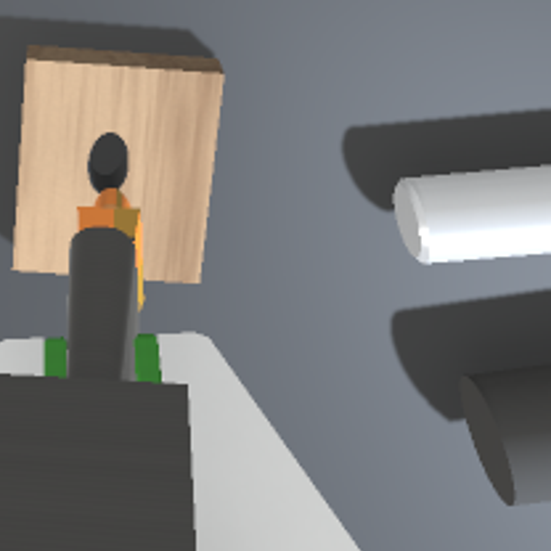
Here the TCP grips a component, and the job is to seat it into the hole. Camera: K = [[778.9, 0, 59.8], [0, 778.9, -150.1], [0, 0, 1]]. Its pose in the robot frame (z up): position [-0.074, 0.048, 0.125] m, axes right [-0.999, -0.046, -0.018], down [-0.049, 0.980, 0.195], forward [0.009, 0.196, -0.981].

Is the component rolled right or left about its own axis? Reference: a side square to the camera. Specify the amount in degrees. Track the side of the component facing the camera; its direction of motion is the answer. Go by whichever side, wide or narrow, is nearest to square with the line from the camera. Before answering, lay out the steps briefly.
Across its leading end, its midline runs from x=93, y=221 to x=133, y=222
Square to the camera, that would run from x=93, y=219 to x=133, y=224
So it's rolled about 6° left
So: Left, 6°

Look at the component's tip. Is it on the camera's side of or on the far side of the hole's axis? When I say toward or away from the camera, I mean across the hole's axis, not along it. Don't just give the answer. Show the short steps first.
Leading end at x=113, y=222, hole at x=108, y=164
Gap along the axis ≈ 26.0 mm
Pushed straight in, it lands at x=105, y=118
Its miss has a component of 45.5 px towards the camera
Scale that way ≈ 5.39 px/mm
Offset = 45.5 / 5.39 = 8.4 mm
So: Camera's side

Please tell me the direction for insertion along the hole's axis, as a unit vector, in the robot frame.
[0.00, 0.00, -1.00]

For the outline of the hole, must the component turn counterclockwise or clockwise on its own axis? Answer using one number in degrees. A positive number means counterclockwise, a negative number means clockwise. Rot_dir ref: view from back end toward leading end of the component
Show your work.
Across its leading end, its midline runs from x=93, y=221 to x=133, y=222
Matched to the hole, that would run from x=93, y=219 to x=133, y=224
So it's rolled about 7° counterclockwise
So: -7

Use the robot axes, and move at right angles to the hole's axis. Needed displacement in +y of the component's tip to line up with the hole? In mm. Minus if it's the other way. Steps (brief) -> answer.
Move right ≈ -0.1 mm, along [-0.99, -0.12, 0.00]
Move away from the camera ≈ 8.4 mm, along [-0.12, 0.99, 0.00]
y: -0.1 × -0.12 + 8.4 × 0.99 = 8.3 mm
So: 8.3

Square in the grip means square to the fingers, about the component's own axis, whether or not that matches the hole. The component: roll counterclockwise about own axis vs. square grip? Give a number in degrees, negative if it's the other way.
0

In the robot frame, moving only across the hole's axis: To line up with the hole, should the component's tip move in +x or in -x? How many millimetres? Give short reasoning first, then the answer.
Move right ≈ -0.1 mm, along [-0.99, -0.12, 0.00]
Move away from the camera ≈ 8.4 mm, along [-0.12, 0.99, 0.00]
x: -0.1 × -0.99 + 8.4 × -0.12 = -0.9 mm
So: -x, 0.9 mm

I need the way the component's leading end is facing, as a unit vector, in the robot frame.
[-0.10, 0.00, -1.00]

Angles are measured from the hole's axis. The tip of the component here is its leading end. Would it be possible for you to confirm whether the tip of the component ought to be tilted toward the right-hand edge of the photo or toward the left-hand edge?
It ought to be tilted toward the left-hand edge.

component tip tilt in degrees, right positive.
6

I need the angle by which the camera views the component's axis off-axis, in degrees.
37°

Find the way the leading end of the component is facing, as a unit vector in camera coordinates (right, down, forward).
[0.12, -0.19, 0.97]

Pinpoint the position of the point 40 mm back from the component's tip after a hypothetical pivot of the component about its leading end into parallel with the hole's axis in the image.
x=136, y=536
